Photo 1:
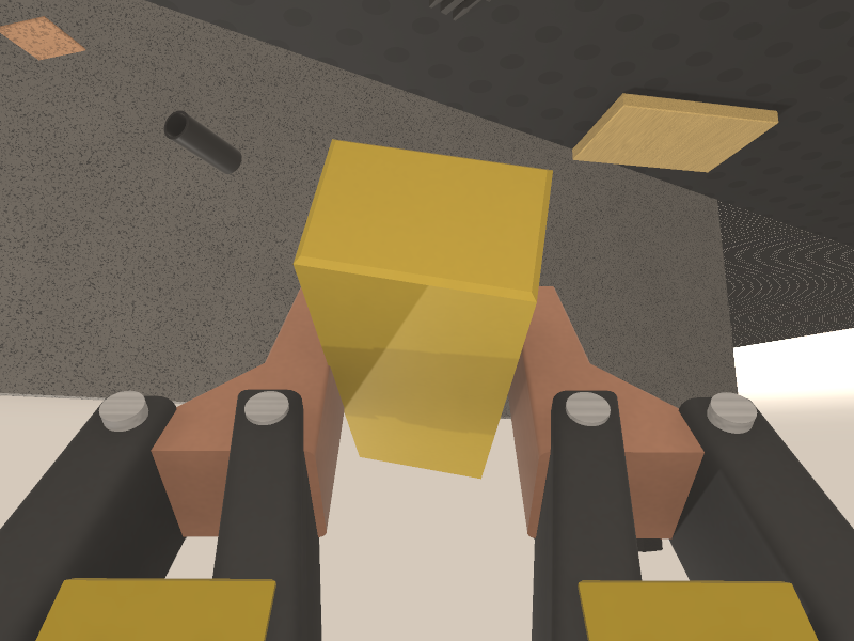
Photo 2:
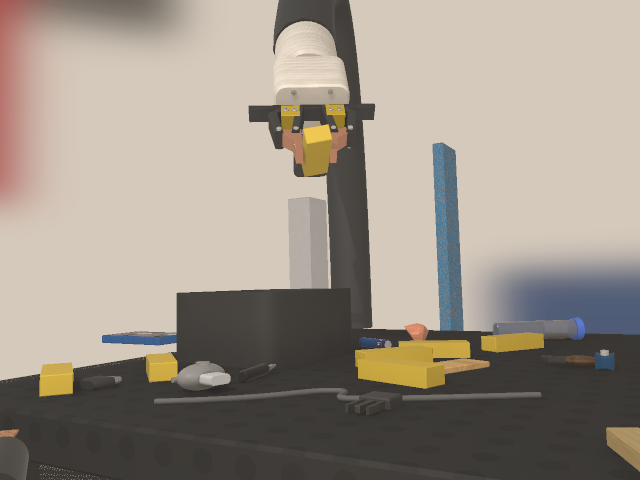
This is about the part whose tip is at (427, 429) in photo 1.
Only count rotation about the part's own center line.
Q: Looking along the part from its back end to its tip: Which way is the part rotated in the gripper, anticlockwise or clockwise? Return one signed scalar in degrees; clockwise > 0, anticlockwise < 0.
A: +10.1
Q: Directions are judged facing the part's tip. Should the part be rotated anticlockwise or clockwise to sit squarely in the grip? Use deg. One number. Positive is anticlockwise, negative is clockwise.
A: -10.1
